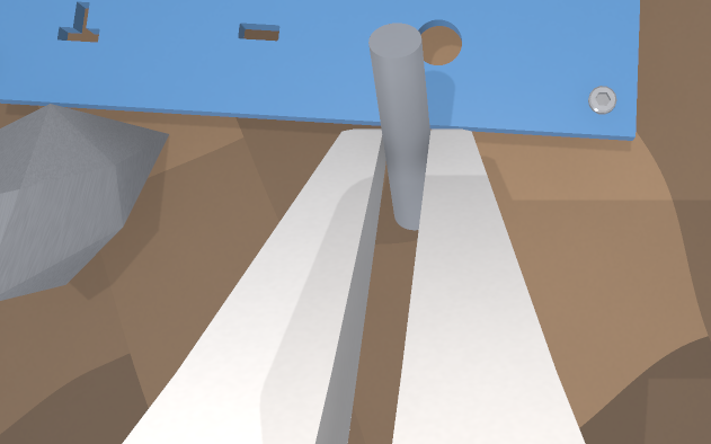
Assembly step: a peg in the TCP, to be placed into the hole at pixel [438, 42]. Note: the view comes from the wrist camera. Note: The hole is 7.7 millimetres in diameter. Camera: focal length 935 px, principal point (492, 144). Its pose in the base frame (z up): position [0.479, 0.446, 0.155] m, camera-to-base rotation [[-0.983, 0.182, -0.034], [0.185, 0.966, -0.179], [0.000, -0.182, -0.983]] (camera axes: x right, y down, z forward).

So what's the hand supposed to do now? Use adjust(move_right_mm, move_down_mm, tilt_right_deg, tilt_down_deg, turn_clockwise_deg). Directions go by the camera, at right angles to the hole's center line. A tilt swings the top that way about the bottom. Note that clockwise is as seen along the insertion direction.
adjust(3.0, -27.6, 1, 32, 0)

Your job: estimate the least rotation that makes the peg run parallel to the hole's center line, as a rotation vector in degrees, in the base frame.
[-31, 5, 0]

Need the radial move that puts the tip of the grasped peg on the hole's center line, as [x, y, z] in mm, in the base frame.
[-8.1, -26.6, 0.0]

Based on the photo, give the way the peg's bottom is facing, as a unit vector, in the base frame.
[0.08, 0.52, -0.85]

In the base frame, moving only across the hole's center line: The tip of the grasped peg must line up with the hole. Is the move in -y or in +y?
-y
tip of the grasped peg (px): (416, 212)
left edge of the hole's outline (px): (414, 42)
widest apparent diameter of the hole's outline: 48 px
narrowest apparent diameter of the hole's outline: 45 px
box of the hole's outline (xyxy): [414, 19, 462, 65]
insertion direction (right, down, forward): [0.00, 0.18, 0.98]
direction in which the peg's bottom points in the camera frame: [0.01, 0.67, 0.74]
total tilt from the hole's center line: 31.8°
